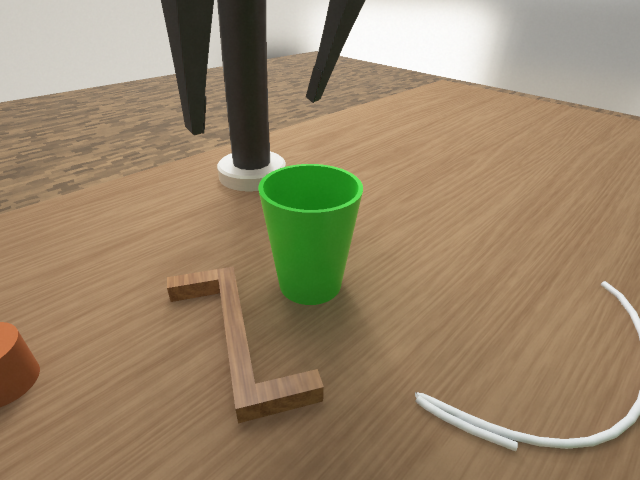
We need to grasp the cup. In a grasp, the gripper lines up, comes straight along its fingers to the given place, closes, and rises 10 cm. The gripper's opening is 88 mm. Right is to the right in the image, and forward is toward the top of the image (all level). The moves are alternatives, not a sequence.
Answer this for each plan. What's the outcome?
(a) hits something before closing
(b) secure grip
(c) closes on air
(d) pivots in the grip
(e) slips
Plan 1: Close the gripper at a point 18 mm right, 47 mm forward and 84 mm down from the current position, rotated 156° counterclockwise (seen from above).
e
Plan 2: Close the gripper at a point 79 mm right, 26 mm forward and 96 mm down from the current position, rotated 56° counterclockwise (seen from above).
c
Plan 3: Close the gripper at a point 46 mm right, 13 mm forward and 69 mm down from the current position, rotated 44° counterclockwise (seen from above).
b
